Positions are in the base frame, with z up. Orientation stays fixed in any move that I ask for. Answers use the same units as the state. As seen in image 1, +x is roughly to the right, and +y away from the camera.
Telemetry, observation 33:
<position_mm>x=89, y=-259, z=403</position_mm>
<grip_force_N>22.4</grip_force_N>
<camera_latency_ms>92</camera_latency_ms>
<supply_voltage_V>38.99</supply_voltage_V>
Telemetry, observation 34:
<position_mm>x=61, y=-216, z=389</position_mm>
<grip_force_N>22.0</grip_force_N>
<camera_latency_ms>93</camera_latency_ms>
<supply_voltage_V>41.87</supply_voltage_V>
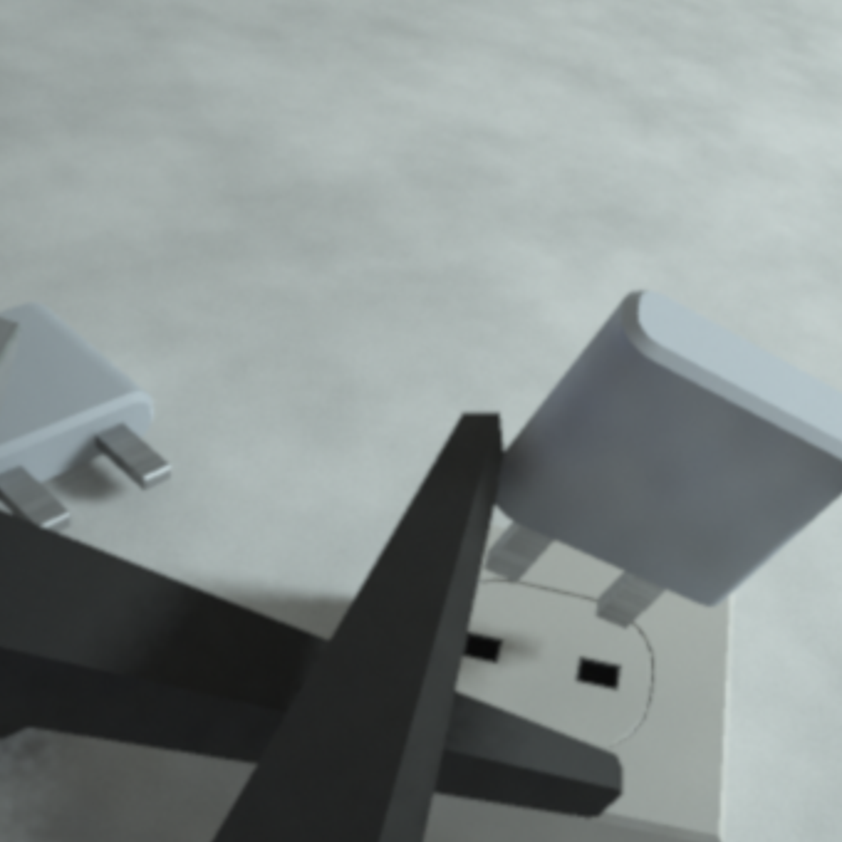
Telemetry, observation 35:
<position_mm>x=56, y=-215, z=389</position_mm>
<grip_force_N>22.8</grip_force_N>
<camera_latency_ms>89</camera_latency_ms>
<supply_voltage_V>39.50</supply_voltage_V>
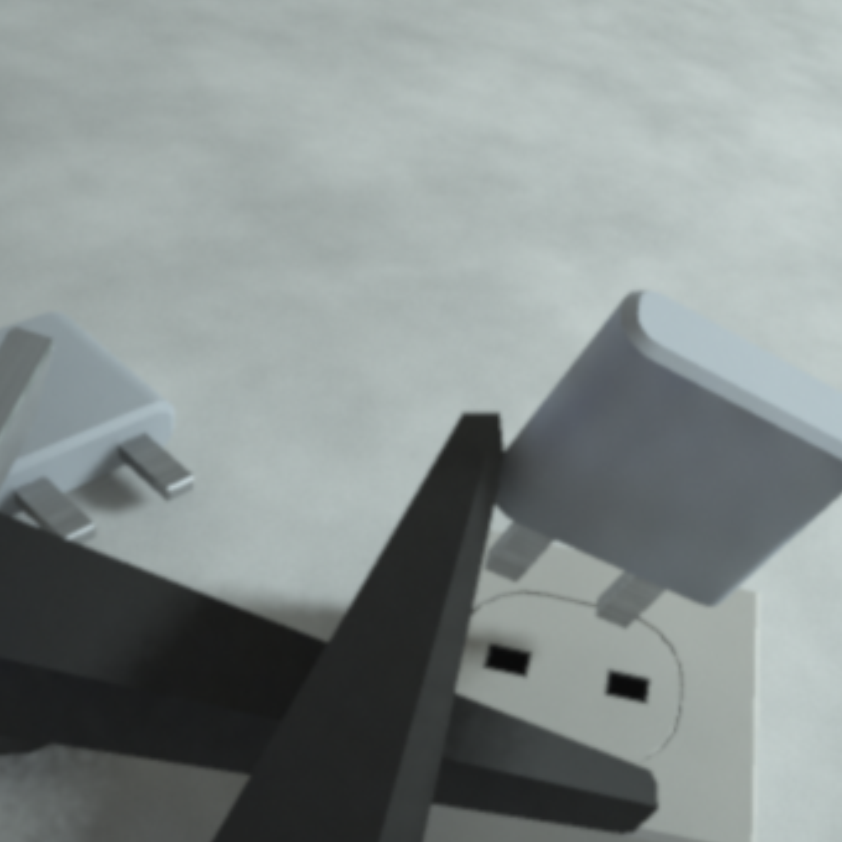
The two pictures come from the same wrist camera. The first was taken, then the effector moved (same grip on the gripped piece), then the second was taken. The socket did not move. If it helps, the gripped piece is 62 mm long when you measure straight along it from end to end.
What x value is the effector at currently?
56 mm
